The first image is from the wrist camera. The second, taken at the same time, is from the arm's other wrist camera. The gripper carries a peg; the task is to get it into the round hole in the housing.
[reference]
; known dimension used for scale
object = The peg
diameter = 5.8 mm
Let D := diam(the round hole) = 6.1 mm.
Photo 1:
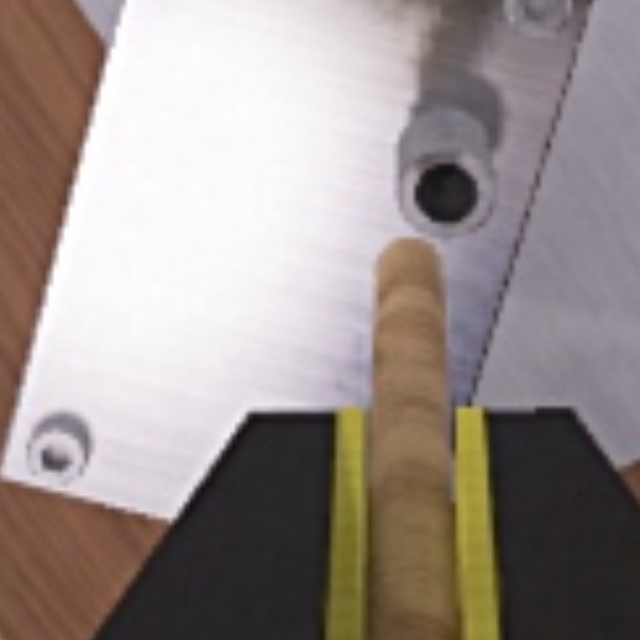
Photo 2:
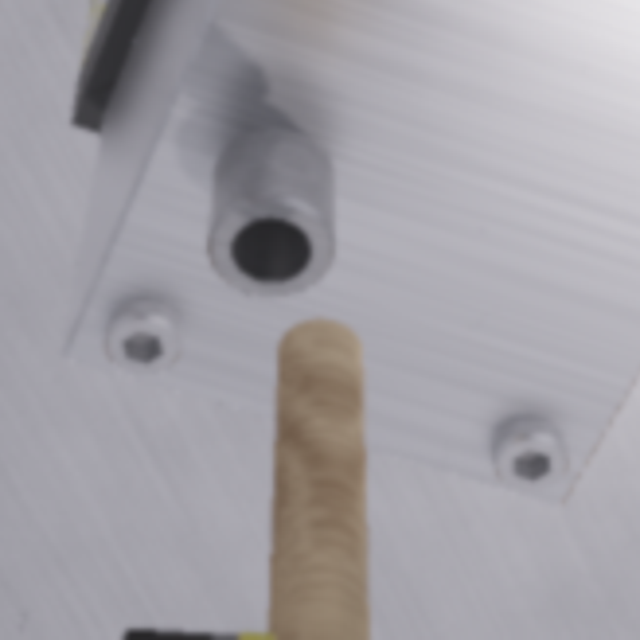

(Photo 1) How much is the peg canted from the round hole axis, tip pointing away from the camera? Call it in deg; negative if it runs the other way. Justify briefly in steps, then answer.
Tip at (409, 264)
30 mm back along its center line: (411, 503)
If it were straight, that would be at (411, 503)
The difference has a component of 0.0 px closer to the camera
At about 13.84 px/mm, that's 0.0 / 13.84 = 0.0 mm
Its tail end leans asin(0.0 / 30) = 0° that way
=> 0
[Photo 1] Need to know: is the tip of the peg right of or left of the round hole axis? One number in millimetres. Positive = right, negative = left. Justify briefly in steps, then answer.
Tip at (409, 264), round hole at (446, 193)
Gap along the axis ≈ 10.5 mm
Pushed straight in, it lands at (408, 204)
Its miss has a component of 38.3 px left
Scale that way ≈ 10.63 px/mm
Offset = 38.3 / 10.63 = 3.6 mm
=> -3.6
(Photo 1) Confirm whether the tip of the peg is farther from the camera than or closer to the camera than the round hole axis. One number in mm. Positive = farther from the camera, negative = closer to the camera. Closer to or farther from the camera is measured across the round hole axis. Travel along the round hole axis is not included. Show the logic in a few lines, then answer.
Photo 1: tip at (409, 264), round hole at (446, 193)
Photo 2: tip at (320, 345), round hole at (271, 250)
Let g be the gap along the axis, d the offset away from photo 1's camera, and s the offset to the right in photo 1
s ≈ -3.6 mm
In photo 1 it looks 5.6 mm out along the axis: 0.46 g + 0.89 d + 0.02 s = 5.6
In photo 2 it looks 6.1 mm out along the axis: 0.64 g - 0.77 d - 0.01 s = 6.1
Solving: g = 10.6 mm, d = 0.9 mm
=> 0.9
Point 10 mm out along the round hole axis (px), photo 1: (450, 249)
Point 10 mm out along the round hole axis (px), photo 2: (267, 347)
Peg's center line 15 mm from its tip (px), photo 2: (319, 521)
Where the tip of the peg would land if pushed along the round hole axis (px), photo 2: (321, 243)
